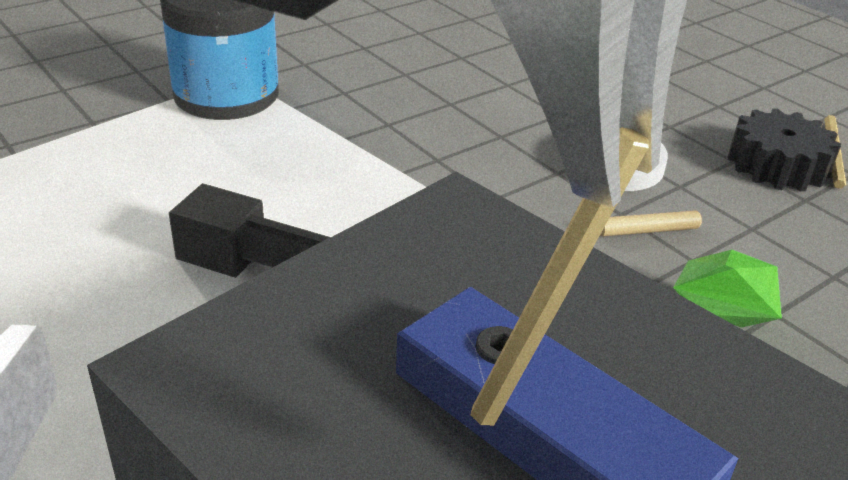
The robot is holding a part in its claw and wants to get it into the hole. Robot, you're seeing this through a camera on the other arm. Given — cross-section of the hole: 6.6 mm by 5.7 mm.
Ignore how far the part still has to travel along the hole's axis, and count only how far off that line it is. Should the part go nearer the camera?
No
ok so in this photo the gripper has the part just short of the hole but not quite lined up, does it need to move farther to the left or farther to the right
farther to the right
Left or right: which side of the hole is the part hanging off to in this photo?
left
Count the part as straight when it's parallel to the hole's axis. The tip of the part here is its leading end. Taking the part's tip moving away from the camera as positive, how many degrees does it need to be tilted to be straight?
5°
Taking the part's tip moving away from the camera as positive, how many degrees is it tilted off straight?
-5°
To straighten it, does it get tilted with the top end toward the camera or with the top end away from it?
Top toward
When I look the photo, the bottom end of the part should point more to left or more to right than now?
right
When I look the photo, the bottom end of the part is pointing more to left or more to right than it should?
left
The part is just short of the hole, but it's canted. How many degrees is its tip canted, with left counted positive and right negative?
+16°
